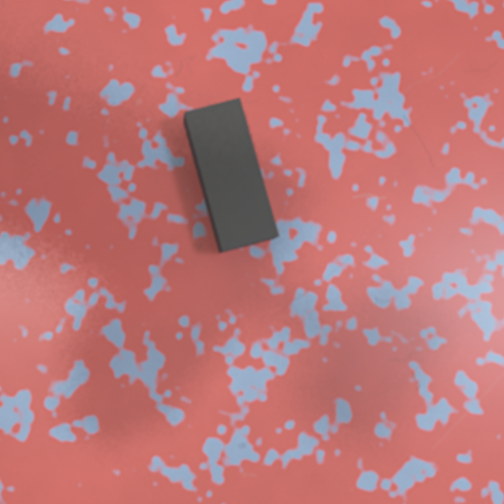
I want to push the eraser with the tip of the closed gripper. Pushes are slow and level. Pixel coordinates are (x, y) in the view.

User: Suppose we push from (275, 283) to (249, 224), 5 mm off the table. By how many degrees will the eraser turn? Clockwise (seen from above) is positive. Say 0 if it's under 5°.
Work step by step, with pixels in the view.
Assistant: In the view, it goes mostly up.
The center of mass is at (229, 177).
The push's line passes through the center of mass.
Pushing up, through the center of mass, slides it with almost no turn.
Answer: 0
